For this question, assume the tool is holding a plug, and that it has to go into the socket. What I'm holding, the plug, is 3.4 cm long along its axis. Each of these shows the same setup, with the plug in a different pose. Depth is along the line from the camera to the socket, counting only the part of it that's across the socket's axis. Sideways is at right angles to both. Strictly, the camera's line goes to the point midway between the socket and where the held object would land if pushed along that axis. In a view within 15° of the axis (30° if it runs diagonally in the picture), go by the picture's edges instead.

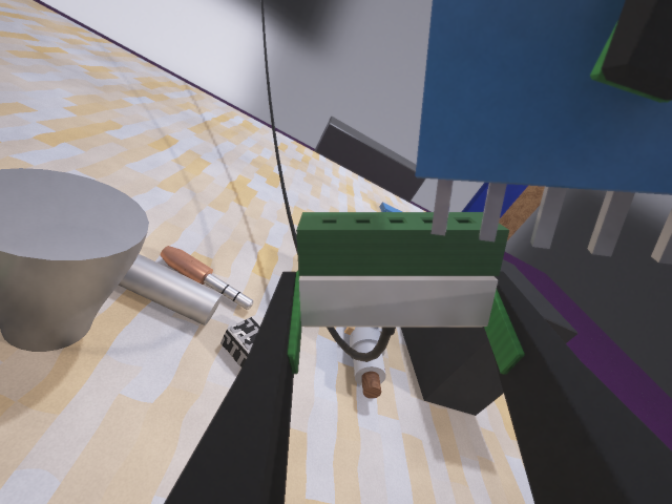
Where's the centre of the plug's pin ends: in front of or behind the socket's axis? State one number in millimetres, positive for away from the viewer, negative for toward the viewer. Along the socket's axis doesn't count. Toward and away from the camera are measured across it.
-15
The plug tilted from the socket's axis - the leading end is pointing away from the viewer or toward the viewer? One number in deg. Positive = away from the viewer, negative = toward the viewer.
0

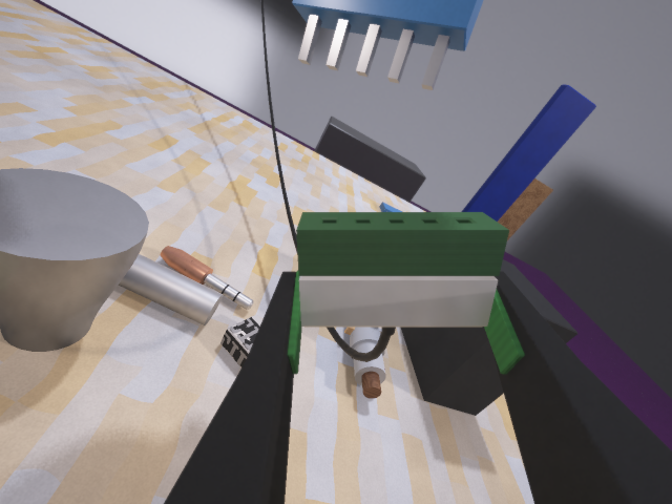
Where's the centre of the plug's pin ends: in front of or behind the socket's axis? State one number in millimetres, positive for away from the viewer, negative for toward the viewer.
13
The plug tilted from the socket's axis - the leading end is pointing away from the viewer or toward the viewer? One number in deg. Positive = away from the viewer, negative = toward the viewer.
-13

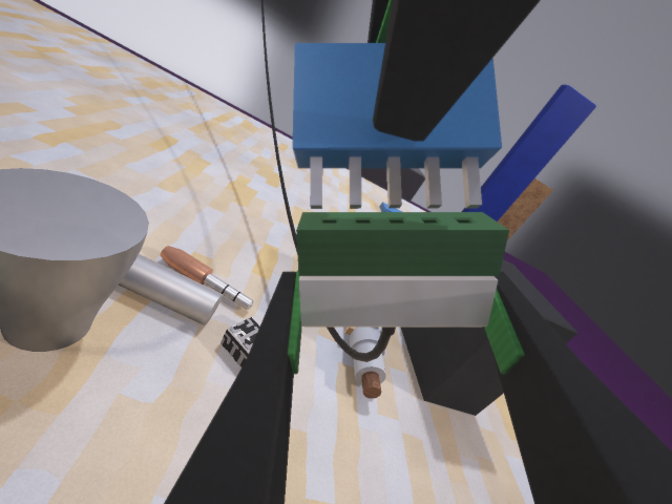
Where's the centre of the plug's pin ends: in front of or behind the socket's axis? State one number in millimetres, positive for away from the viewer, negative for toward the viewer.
-9
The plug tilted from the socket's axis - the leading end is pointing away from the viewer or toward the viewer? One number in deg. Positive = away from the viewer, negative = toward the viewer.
-33

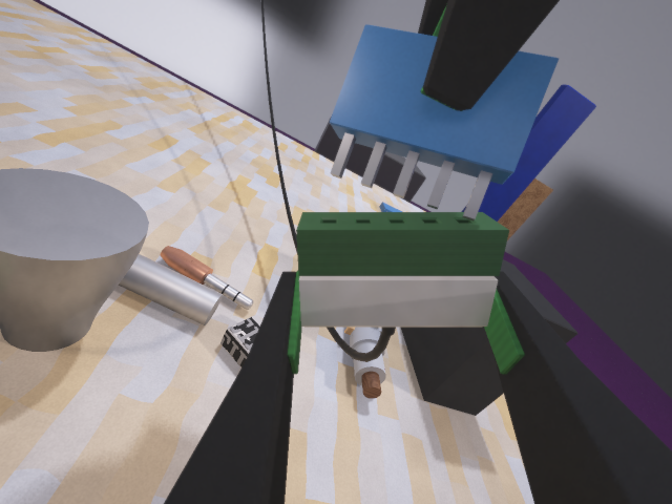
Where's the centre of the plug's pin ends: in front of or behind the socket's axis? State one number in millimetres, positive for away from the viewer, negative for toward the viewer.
0
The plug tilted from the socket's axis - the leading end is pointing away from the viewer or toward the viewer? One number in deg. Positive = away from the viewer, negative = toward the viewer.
-24

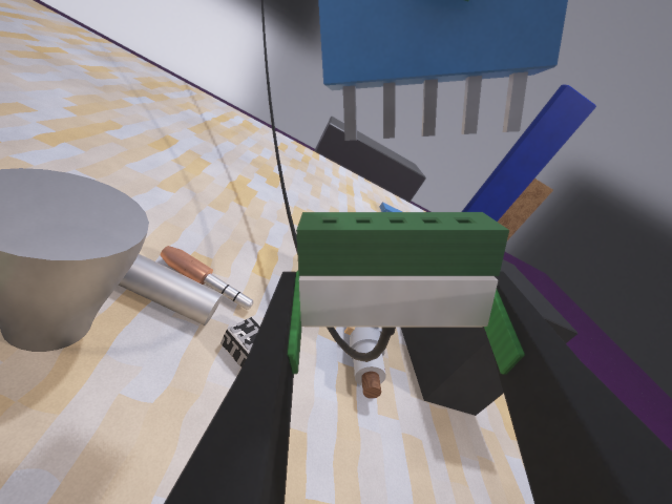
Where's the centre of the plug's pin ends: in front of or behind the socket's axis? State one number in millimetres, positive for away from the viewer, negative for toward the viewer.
-1
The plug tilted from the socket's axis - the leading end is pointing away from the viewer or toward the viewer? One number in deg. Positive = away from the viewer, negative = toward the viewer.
-2

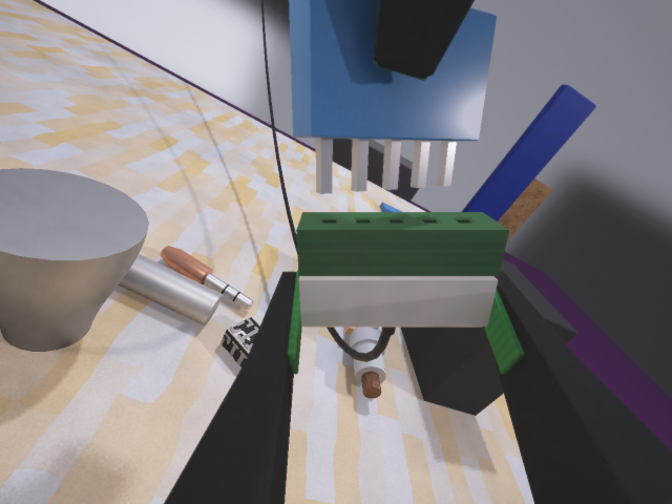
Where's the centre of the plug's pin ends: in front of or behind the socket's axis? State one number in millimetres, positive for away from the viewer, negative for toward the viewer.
-3
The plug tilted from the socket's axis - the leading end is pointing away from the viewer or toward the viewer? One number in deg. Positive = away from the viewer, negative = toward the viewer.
-5

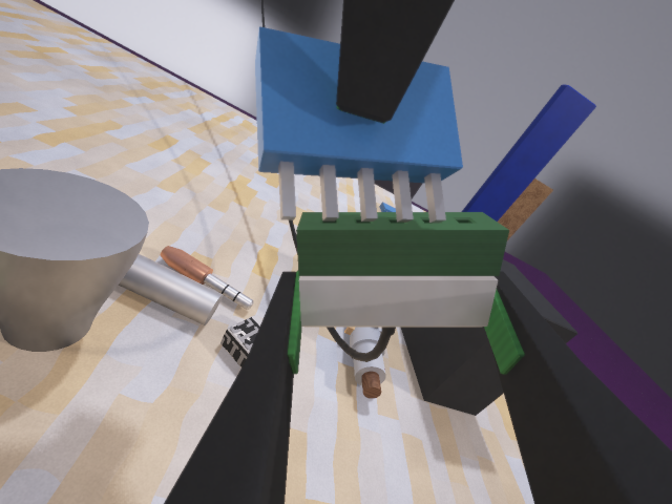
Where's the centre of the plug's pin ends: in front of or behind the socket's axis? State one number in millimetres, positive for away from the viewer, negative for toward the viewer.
-13
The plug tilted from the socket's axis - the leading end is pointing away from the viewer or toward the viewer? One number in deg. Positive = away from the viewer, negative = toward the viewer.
-32

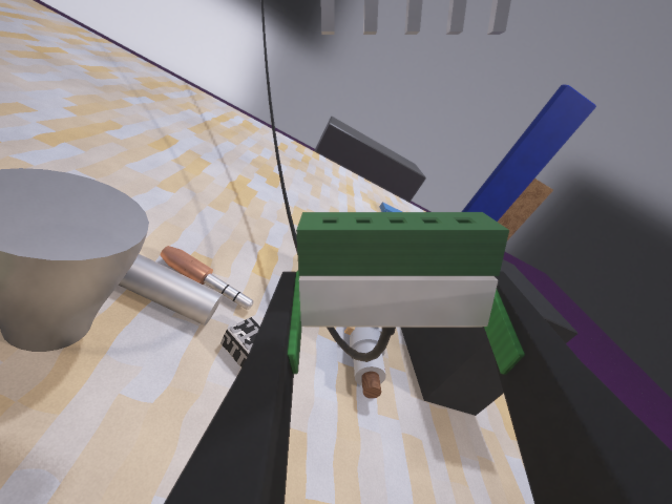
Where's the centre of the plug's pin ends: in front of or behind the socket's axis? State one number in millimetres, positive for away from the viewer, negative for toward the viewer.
0
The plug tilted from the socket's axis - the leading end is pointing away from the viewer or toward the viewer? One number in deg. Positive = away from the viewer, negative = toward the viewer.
0
